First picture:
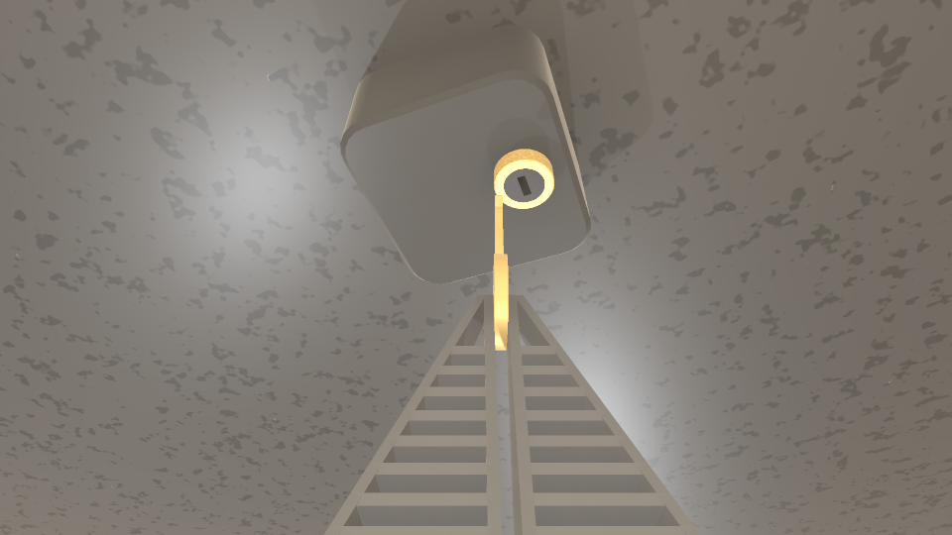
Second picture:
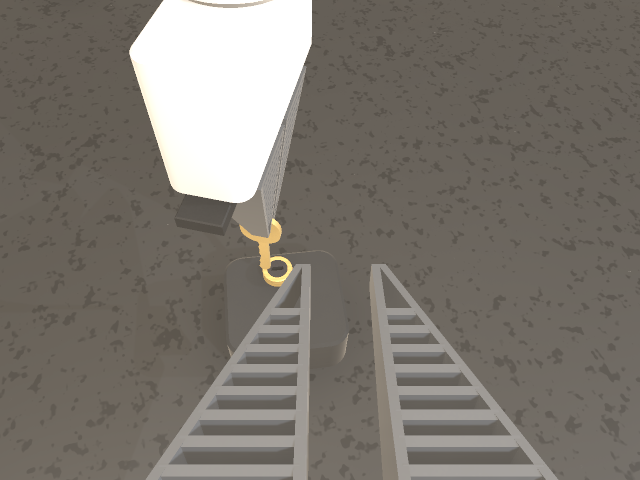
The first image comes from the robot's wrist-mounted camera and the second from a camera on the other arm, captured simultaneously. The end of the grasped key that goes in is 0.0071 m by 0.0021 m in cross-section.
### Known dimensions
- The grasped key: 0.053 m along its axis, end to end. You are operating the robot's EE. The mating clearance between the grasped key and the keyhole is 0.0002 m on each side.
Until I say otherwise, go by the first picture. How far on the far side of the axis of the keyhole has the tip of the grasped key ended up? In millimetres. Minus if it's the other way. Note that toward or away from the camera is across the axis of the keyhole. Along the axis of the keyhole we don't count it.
-5.6
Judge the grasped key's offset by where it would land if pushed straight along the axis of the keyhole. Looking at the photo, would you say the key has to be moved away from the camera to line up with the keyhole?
Yes
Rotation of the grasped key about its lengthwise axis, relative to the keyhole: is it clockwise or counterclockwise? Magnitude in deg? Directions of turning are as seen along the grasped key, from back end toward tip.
Clockwise, 20°
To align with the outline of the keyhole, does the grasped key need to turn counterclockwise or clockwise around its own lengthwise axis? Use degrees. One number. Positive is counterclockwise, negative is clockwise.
20
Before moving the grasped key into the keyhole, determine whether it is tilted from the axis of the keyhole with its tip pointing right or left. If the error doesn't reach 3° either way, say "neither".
neither
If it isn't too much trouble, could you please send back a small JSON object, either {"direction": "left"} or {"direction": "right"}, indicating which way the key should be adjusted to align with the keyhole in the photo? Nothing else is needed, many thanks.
{"direction": "right"}
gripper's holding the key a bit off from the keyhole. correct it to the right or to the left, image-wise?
to the right
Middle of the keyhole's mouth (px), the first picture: (524, 185)
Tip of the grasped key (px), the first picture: (498, 197)
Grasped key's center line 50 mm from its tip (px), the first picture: (500, 328)
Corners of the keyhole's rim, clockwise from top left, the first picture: (516, 177), (524, 175), (531, 193), (523, 195)
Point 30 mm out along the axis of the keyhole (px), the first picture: (530, 249)
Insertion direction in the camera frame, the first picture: [0.00, -0.69, 0.72]
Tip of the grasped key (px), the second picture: (265, 267)
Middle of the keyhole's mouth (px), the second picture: (277, 268)
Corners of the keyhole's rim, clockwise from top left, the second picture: (271, 267), (283, 266), (283, 269), (271, 270)
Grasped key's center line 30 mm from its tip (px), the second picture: (262, 240)
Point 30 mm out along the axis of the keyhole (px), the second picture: (275, 241)
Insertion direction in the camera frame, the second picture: [-0.02, 0.57, 0.82]
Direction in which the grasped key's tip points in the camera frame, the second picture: [-0.03, 0.55, 0.83]
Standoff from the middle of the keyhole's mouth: 12.6 mm
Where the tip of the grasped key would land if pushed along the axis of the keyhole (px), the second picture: (266, 278)
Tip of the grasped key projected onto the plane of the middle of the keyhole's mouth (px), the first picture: (497, 173)
